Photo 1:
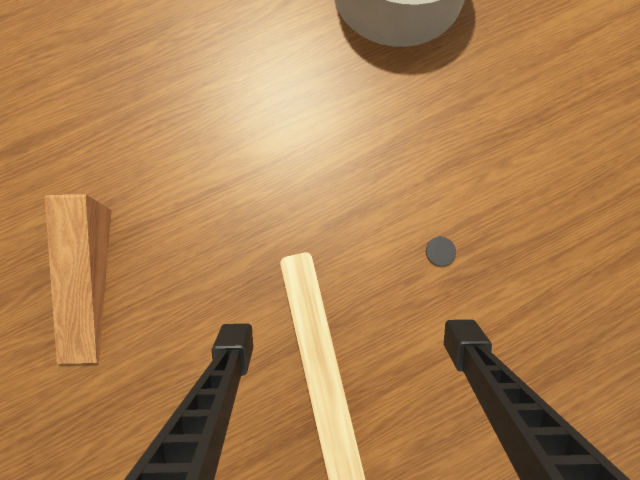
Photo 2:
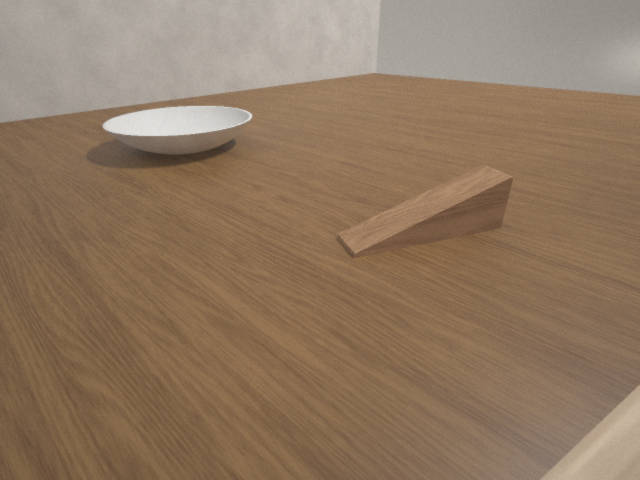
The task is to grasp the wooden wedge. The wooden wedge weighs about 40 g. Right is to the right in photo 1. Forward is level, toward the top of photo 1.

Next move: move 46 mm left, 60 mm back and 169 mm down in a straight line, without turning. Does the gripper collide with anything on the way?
Yes
